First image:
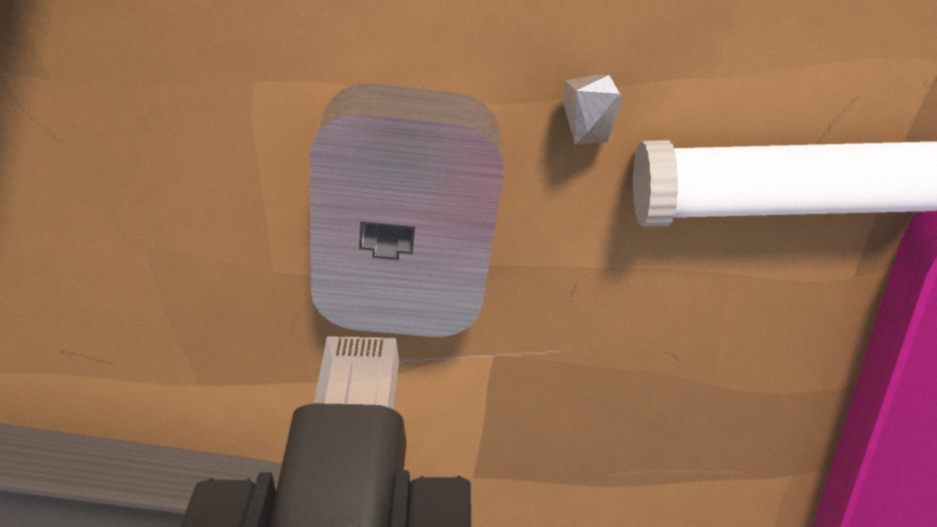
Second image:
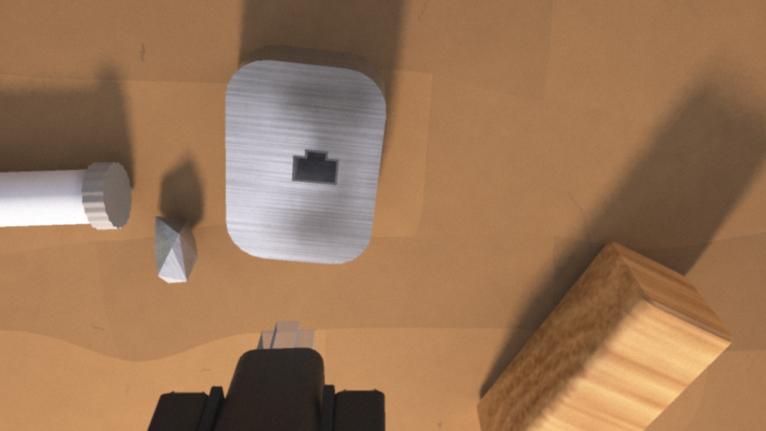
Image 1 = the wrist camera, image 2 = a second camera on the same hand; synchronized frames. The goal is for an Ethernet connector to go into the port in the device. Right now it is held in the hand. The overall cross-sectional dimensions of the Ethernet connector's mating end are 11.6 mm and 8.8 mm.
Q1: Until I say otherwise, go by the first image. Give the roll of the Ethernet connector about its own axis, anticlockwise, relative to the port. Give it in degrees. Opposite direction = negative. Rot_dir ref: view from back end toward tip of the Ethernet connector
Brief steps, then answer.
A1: Across its tip, its midline runs from (329, 347) to (397, 348)
Matched to the port, that would run from (329, 344) to (397, 351)
So it's rolled about 7° anticlockwise
Final answer: 7
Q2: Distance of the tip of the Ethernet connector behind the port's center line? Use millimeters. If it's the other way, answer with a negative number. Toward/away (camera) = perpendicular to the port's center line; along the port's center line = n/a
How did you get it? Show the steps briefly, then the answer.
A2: The first image: tip at (363, 348), port at (386, 238)
The second image: tip at (289, 343), port at (315, 170)
Let g be the gap along the axis, d the offset away from the first image's camera, and s the offset to the right in the first image
s ≈ -1.1 mm
In the first image it looks 19.2 mm out along the axis: 0.57 g + 0.82 d = 19.2
In the second image it looks 38.9 mm out along the axis: 0.42 g - 0.91 d + 0.03 s = 38.9
Solving: g = 57.2 mm, d = -16.4 mm
Final answer: -16.4
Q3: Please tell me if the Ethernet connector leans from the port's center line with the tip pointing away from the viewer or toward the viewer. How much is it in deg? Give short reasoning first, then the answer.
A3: If it were straight, the Ethernet connector would be seen about 43° from end-on
It's seen about 56° from end-on
Its back end leans 56 - 43 = 13° away from the viewer, so its tip points toward the viewer
Final answer: Toward, 13 degrees
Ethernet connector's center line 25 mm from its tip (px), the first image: (342, 486)
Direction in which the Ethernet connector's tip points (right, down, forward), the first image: [0.03, -0.75, 0.66]
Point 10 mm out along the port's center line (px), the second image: (312, 185)
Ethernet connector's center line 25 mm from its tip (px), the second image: (276, 408)
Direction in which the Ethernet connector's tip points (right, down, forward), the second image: [-0.05, -0.28, 0.96]
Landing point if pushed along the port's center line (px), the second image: (311, 219)
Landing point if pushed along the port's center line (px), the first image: (391, 180)
